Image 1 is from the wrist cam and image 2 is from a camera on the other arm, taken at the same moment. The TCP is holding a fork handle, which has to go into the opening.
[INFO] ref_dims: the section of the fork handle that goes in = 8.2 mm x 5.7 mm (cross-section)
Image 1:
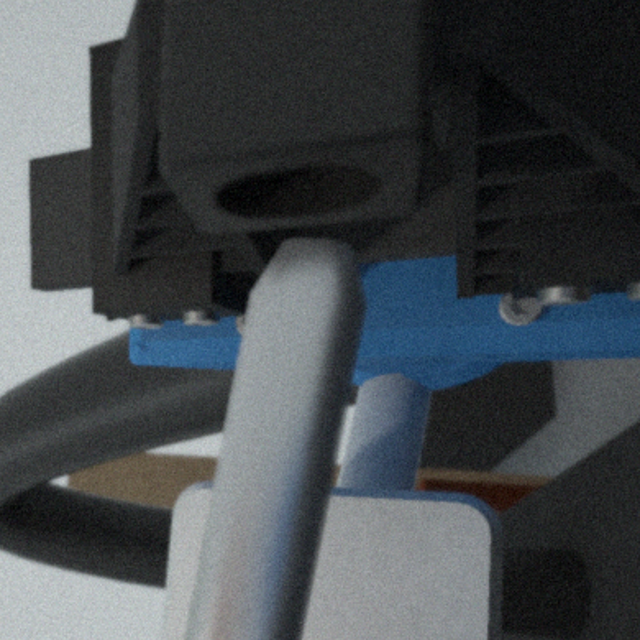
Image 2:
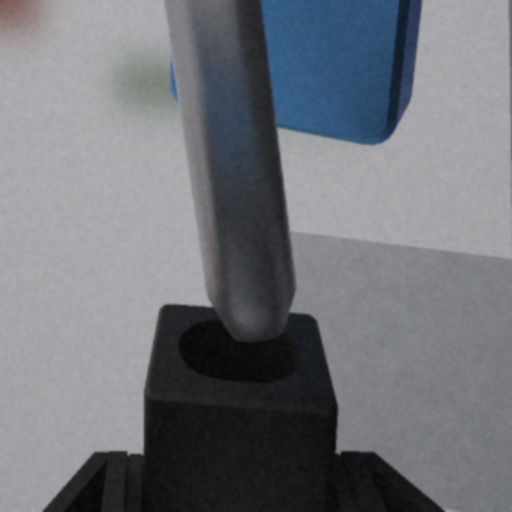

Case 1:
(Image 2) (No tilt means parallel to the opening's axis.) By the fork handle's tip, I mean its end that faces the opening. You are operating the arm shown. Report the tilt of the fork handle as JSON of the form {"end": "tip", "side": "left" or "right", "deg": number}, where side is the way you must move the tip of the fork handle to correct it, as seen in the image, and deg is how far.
{"end": "tip", "side": "left", "deg": 9}

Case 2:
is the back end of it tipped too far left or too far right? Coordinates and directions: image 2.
left

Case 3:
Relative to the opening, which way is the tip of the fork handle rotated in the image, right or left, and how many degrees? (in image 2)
Right, 9 degrees

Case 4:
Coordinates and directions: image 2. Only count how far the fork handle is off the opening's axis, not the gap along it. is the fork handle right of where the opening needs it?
yes

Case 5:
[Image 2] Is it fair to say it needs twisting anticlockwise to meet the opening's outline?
No

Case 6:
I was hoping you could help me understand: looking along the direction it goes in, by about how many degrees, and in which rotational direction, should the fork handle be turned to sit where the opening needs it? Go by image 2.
5° clockwise

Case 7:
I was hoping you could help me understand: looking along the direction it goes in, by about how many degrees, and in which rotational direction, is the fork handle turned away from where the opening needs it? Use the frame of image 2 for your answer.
5° counterclockwise

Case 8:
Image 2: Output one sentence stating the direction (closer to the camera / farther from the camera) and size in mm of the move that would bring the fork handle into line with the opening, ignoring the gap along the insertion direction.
Move it 1.6 mm farther from the camera.

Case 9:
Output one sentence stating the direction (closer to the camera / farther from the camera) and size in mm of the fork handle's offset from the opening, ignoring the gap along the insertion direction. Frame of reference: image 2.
The fork handle is 1.6 mm closer to the camera.

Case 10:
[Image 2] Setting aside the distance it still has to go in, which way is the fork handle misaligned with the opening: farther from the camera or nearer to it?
Nearer
